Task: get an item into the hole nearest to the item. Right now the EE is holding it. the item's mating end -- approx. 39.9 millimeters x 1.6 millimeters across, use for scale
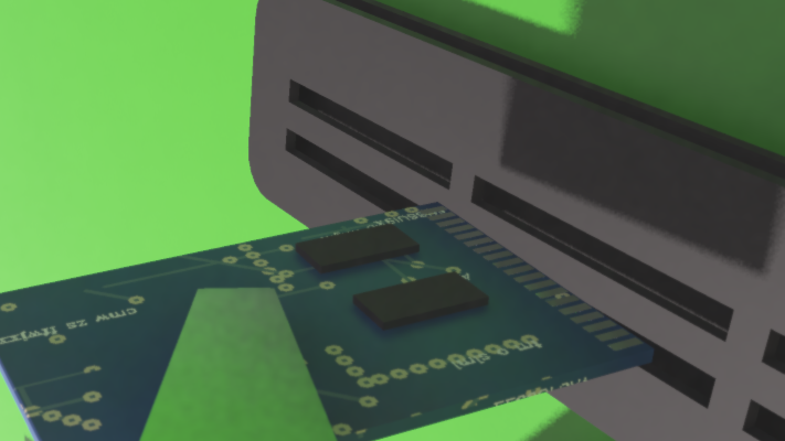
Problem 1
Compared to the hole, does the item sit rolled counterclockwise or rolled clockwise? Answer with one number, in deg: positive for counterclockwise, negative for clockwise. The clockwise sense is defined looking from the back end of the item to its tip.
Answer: 0
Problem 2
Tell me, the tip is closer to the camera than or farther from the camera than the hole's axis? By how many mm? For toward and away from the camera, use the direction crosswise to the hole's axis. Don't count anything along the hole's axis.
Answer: Closer, 2.1 mm
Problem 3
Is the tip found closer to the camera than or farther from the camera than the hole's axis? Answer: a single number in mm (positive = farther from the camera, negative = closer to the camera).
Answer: -2.1
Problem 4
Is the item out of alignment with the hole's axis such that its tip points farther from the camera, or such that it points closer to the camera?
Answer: Closer
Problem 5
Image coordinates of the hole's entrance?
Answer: [586, 249]
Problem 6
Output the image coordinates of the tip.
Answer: [533, 272]
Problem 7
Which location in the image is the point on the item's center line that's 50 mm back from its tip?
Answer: [123, 370]
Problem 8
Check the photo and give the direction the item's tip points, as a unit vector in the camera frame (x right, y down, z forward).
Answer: [0.92, -0.20, 0.34]
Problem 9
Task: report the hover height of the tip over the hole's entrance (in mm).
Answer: 10.7 mm
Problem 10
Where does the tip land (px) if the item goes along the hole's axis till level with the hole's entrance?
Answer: [601, 255]
